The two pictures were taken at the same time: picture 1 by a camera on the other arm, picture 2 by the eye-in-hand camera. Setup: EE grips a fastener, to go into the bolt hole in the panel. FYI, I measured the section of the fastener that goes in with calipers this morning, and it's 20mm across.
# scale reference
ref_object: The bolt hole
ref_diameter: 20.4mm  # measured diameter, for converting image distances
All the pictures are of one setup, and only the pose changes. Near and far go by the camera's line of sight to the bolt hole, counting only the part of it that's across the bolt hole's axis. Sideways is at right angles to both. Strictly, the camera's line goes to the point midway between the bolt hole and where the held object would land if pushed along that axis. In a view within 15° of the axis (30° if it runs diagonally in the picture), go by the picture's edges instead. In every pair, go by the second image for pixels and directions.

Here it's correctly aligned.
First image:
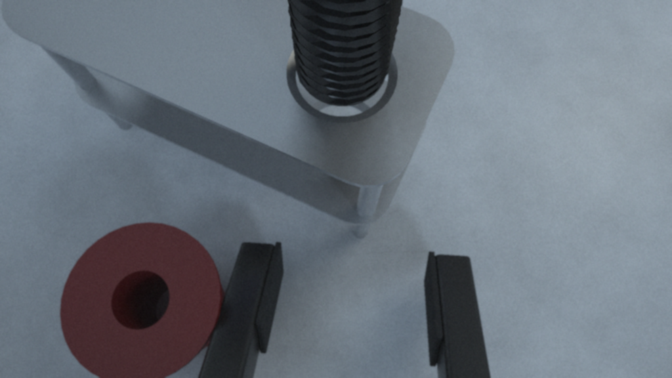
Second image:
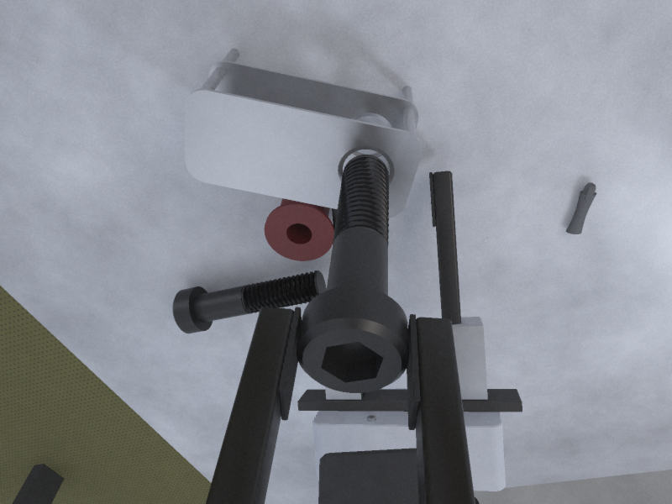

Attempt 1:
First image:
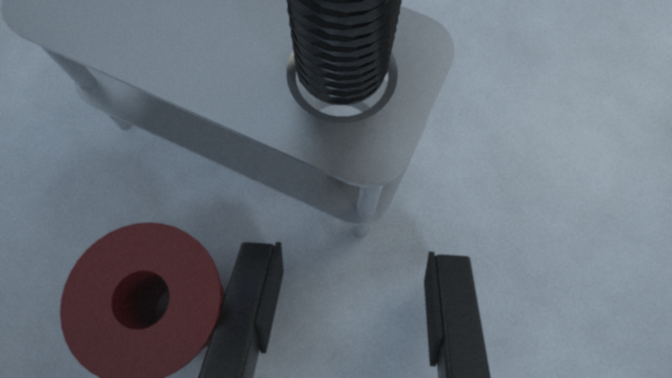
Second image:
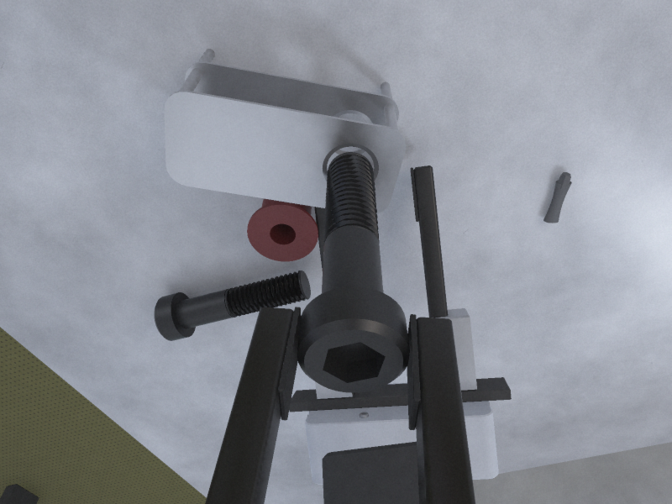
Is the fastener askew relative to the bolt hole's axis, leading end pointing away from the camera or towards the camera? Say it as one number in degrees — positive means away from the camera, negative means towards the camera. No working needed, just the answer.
-0.5
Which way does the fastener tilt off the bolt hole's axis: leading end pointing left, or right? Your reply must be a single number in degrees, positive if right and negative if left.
0.1
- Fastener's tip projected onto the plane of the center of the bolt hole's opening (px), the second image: [350, 168]

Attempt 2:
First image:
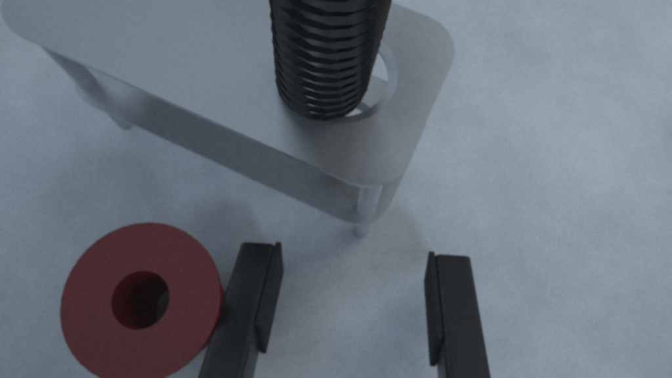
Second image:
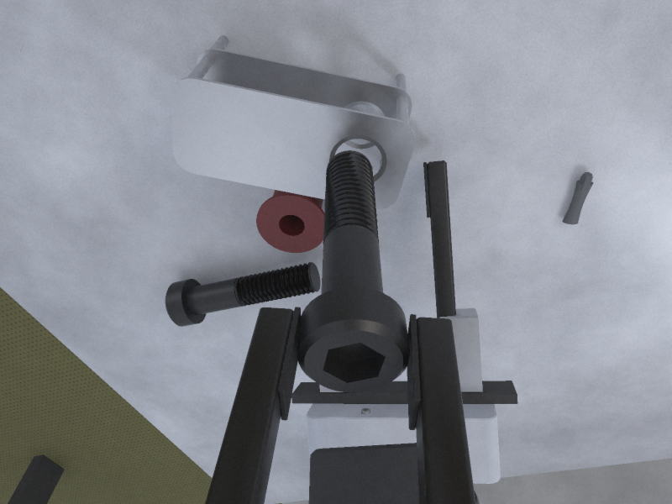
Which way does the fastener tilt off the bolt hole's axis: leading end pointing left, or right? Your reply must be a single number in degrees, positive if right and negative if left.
-3.9
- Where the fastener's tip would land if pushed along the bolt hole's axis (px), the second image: [349, 169]

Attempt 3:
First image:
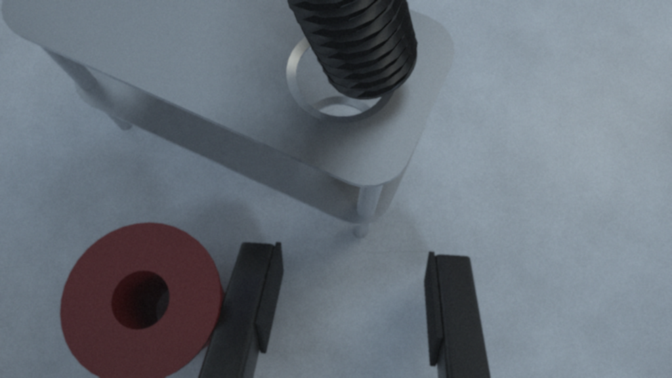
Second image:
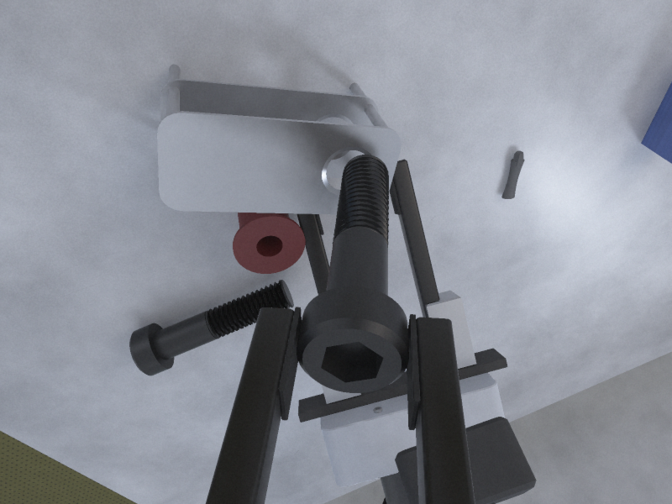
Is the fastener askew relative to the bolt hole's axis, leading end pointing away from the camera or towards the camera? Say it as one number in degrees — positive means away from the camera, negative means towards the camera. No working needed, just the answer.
8.3
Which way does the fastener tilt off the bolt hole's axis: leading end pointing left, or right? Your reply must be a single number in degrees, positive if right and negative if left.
16.0
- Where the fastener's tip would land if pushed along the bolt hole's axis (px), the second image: [362, 168]

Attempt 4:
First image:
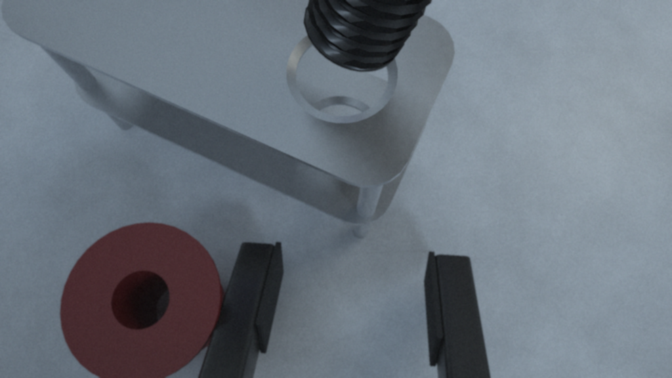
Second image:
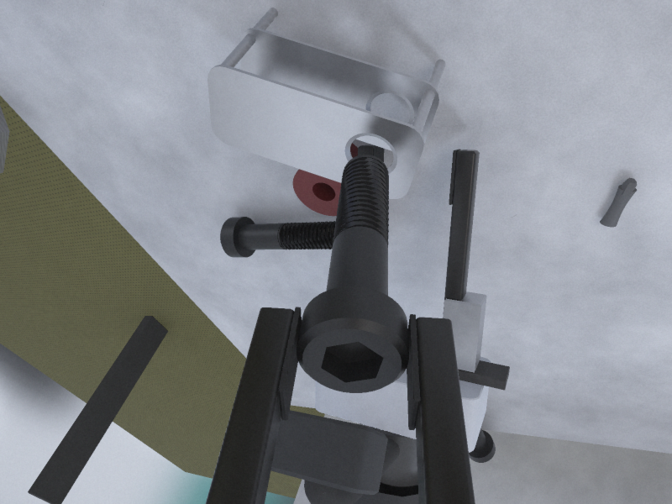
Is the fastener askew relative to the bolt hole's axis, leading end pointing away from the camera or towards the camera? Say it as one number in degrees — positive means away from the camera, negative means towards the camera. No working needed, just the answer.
15.2
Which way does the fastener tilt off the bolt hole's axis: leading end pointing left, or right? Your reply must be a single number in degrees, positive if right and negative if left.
-9.5
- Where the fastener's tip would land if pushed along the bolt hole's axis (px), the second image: [374, 154]
